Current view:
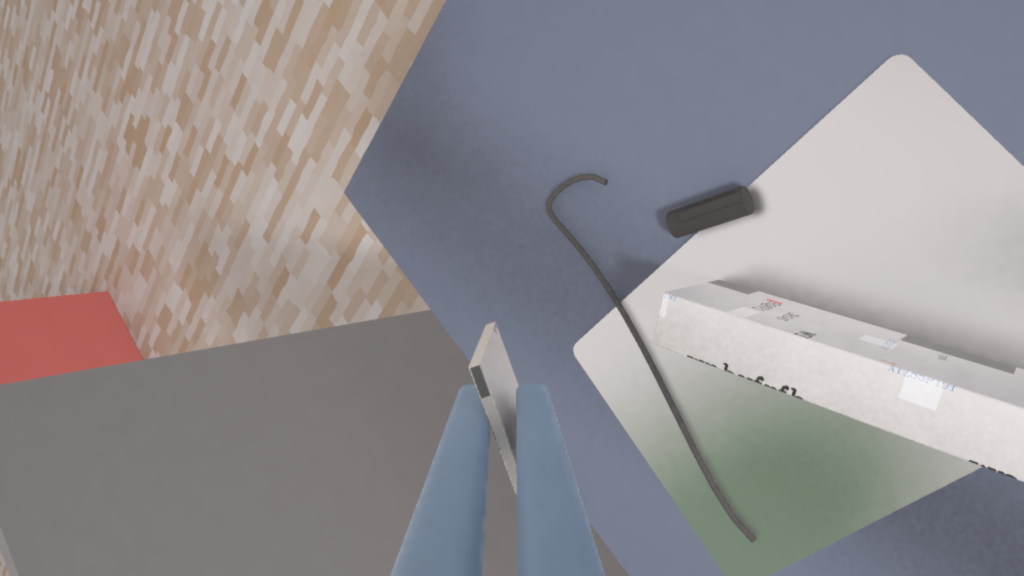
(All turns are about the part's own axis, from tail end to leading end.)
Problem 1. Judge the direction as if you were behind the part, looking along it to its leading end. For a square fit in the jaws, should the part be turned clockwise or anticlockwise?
Clockwise
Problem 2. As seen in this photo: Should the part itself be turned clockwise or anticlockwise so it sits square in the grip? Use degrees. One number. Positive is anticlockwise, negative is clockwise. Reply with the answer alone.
-19
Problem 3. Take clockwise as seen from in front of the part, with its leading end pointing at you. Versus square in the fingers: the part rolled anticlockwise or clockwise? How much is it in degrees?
Clockwise, 19 degrees
